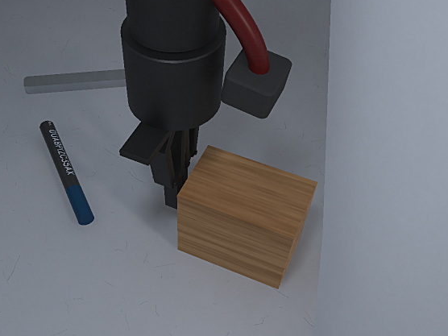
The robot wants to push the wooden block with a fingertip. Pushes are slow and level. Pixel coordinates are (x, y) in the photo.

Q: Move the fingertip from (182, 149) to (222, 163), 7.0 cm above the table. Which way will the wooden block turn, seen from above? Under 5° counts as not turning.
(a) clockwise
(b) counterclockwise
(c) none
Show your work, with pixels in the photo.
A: In the photo, it goes mostly right.
The center of mass is at (243, 217). Projected to the push's height, it's at (246, 197).
The push's line passes above the center of mass.
Pushing right, above the center of mass, turns it clockwise.
Answer: a
